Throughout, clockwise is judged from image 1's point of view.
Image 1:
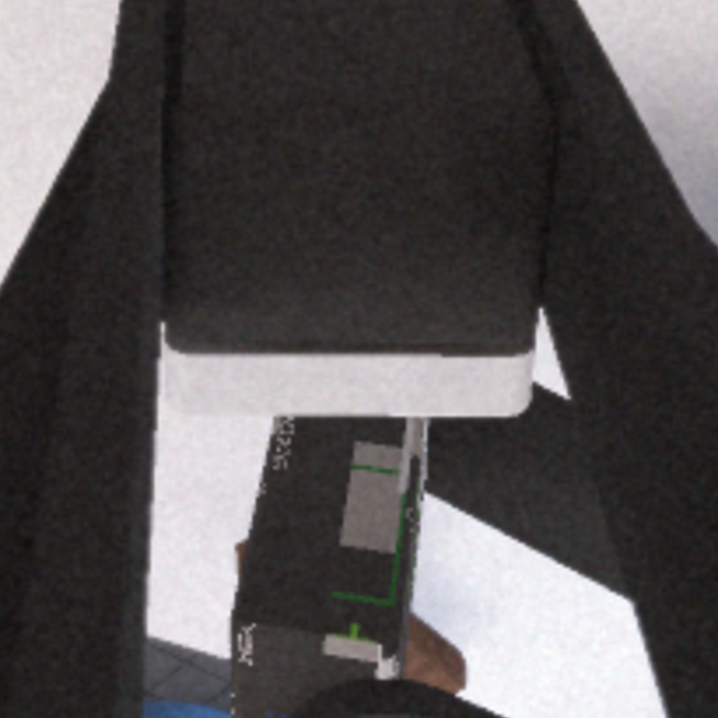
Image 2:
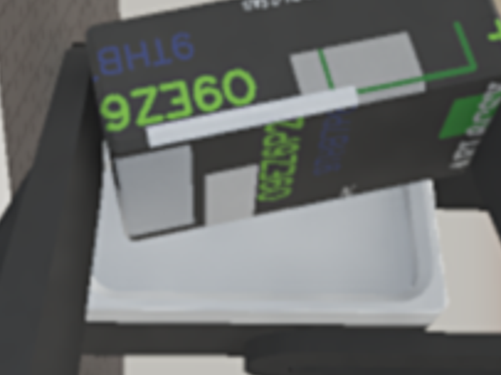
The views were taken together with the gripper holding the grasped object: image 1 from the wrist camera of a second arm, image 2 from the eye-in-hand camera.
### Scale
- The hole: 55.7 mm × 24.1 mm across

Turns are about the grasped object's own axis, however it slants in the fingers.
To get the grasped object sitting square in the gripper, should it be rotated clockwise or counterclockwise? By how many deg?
Counterclockwise, 12°
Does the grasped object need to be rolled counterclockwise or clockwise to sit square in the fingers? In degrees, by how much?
Counterclockwise, 12°
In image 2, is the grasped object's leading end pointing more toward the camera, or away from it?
Away
